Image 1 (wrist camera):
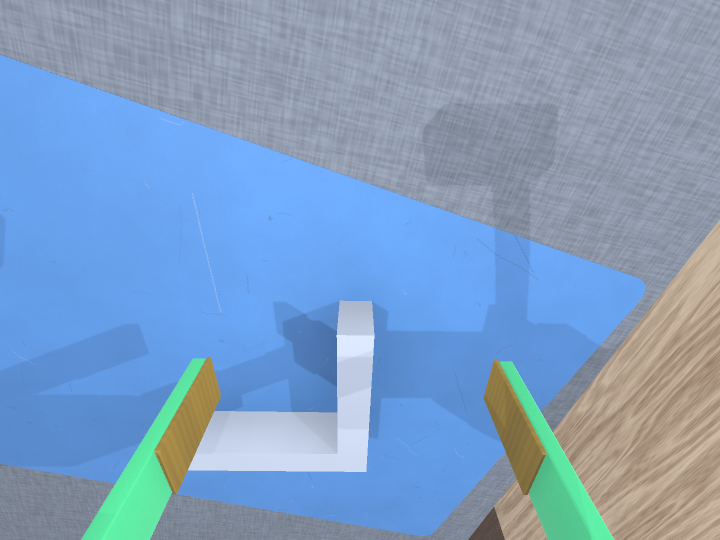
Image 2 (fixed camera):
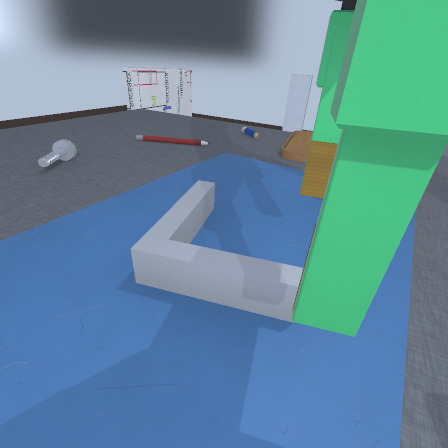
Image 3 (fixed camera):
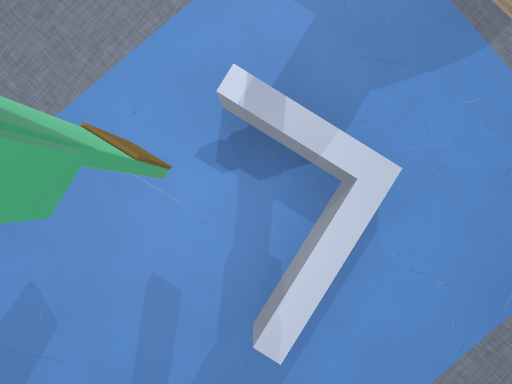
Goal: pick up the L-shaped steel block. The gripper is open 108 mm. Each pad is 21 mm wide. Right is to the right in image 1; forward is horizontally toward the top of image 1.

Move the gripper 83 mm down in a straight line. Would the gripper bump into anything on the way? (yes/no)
yes
